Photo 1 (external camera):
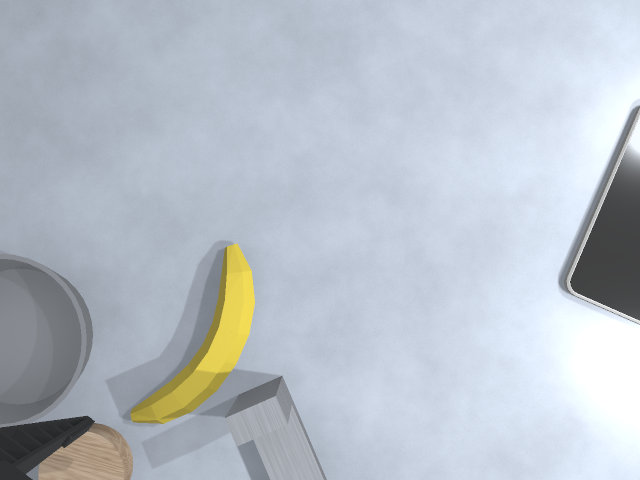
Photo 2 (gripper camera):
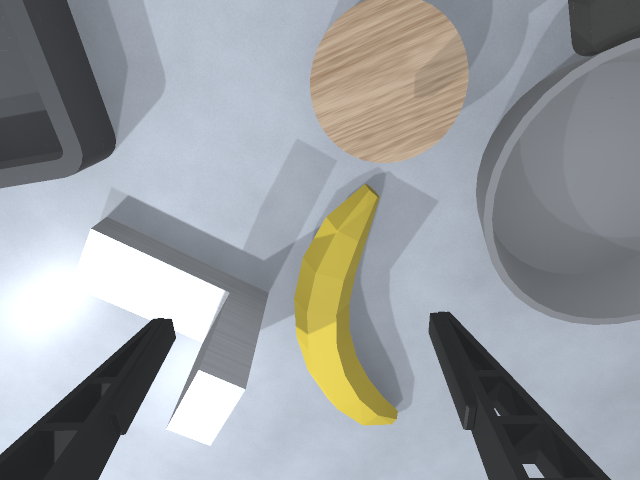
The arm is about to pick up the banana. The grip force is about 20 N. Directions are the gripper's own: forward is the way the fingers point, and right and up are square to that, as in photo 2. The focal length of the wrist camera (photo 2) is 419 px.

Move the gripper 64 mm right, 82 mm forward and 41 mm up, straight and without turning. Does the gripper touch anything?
Yes.
